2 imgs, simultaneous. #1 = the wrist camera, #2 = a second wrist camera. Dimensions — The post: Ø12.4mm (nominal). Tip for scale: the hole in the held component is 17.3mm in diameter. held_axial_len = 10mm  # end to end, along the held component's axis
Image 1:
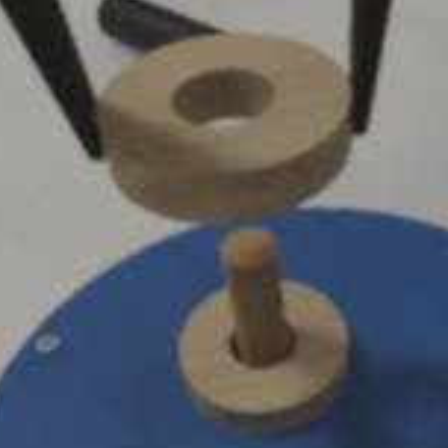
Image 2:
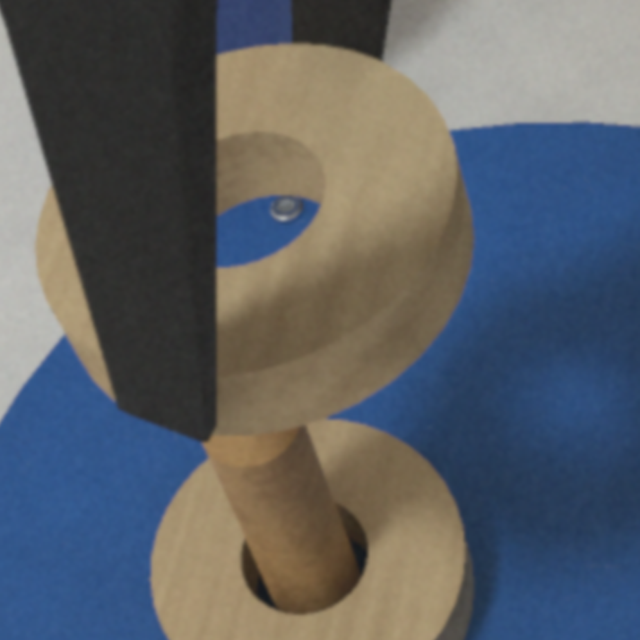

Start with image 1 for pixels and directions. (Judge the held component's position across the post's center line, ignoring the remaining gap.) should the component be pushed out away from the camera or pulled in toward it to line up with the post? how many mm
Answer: pushed out away from the camera, 10.1 mm
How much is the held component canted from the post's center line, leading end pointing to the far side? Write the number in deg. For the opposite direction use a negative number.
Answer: -3
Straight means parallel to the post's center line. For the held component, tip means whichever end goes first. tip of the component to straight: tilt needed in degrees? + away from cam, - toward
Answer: +3°
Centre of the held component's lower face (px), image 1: (230, 146)
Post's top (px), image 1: (249, 247)
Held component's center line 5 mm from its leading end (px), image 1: (227, 121)
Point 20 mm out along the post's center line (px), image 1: (238, 174)
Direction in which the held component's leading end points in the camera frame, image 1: [0.05, 0.65, 0.75]
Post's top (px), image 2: (249, 421)
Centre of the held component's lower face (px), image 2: (264, 260)
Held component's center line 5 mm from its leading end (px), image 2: (251, 228)
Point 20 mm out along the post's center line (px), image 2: (209, 322)
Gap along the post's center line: 34.1 mm
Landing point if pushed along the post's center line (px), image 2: (327, 441)
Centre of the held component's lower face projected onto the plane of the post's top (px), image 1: (251, 281)
